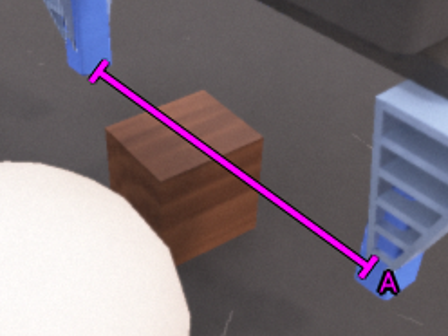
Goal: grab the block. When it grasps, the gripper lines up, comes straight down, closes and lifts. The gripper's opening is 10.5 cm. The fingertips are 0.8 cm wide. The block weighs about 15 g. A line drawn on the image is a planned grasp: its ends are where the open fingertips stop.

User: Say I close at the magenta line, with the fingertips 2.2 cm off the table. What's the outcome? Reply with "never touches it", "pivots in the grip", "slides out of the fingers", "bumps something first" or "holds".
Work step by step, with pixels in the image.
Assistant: Open fingertips: (98, 71) and (368, 267)
Way in: clear.
The fingers overlap it by 0.9 cm from their tips.
Width at the pads: 2.6 cm
Once gripped, the pads press on it about 5° from head-on.
Weight: about 15 g
Center of mass: (183, 179), 0.7 cm horizontally from the middle of where it's gripped
The pads can hold that.
Answer: holds
